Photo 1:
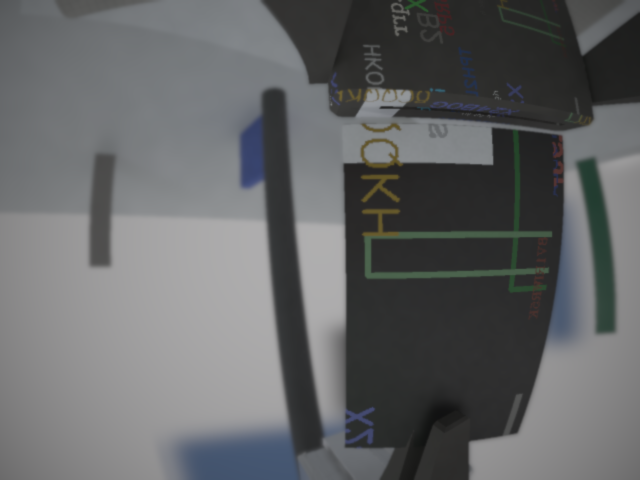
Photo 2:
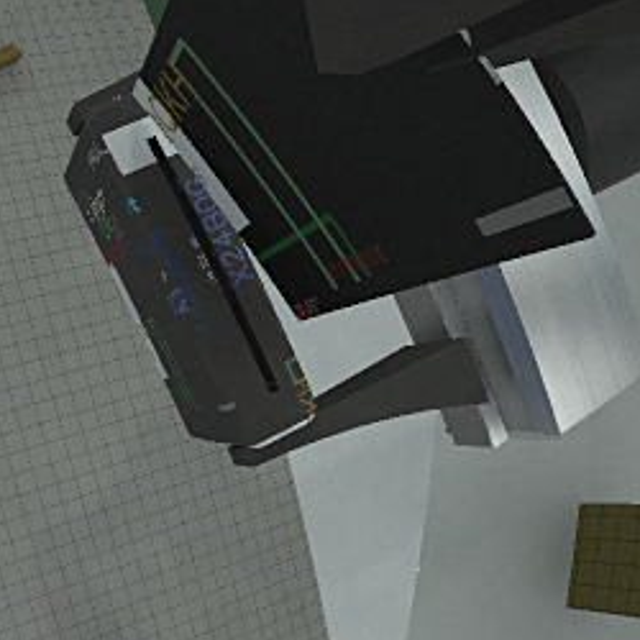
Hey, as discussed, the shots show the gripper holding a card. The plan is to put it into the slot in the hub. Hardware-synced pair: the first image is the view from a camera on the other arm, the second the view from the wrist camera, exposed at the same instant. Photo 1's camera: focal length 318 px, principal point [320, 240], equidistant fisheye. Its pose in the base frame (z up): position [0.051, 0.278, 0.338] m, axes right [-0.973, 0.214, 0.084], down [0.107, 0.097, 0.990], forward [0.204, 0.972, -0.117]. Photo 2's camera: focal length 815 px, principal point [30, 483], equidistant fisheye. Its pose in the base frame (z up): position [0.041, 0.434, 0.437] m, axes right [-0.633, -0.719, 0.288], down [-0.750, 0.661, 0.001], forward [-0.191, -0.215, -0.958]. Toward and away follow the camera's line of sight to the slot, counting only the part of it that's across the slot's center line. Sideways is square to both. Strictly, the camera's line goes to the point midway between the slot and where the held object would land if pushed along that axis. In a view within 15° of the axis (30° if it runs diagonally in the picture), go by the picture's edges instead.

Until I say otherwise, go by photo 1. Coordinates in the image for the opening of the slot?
[487, 113]

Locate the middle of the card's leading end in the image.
[464, 125]

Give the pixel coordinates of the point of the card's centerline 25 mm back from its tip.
[465, 238]

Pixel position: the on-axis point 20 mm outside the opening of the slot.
[493, 195]

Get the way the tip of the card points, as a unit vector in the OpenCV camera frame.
[-0.03, -0.99, -0.16]

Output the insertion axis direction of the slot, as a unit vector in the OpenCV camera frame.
[-0.05, -0.99, -0.12]

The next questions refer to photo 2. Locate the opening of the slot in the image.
[214, 262]

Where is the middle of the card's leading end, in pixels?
[218, 203]

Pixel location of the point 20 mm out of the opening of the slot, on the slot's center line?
[247, 242]

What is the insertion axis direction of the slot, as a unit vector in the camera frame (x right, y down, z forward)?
[-0.07, -0.09, 0.99]

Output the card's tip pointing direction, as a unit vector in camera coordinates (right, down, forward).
[-0.02, -0.09, 1.00]

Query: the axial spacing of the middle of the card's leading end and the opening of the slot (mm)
4.5

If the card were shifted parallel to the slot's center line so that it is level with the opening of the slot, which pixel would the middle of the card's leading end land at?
[212, 209]

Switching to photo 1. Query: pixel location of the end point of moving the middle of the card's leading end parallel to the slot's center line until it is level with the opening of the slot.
[461, 105]

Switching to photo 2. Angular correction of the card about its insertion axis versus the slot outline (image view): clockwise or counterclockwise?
clockwise

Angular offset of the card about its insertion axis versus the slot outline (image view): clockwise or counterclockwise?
counterclockwise

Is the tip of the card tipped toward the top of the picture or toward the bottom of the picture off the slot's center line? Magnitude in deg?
0°

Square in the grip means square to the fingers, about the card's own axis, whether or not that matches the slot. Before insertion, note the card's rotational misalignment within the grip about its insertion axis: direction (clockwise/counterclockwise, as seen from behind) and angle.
Counterclockwise, 31°

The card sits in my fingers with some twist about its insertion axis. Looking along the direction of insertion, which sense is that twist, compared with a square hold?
Counterclockwise

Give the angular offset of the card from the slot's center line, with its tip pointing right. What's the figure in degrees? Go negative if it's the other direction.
2

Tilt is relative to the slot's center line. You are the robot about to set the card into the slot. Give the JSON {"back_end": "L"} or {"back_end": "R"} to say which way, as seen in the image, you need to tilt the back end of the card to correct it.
{"back_end": "R"}

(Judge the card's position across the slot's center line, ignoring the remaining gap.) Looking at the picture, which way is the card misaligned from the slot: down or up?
Up

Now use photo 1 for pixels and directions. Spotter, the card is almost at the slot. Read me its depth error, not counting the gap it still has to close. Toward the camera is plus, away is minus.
+8.9 mm
